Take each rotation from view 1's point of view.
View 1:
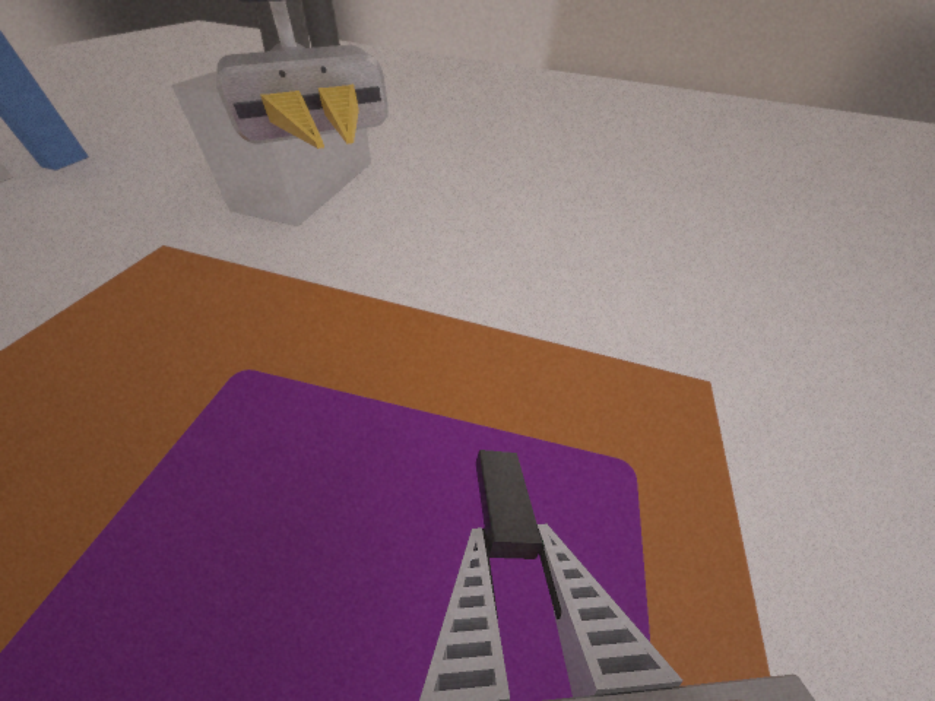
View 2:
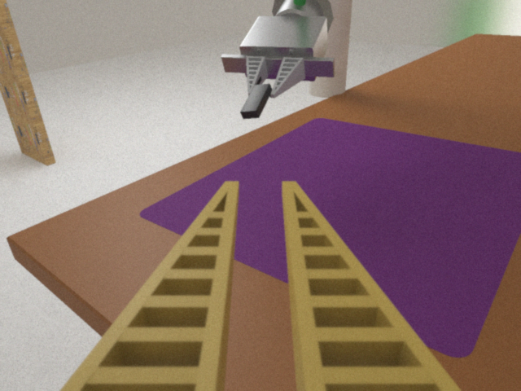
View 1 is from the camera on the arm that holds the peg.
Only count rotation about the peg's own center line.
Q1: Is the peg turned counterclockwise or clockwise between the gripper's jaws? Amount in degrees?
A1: 10° clockwise
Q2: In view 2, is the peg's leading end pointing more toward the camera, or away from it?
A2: toward
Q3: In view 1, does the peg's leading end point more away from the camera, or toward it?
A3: away
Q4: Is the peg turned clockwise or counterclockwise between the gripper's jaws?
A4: clockwise
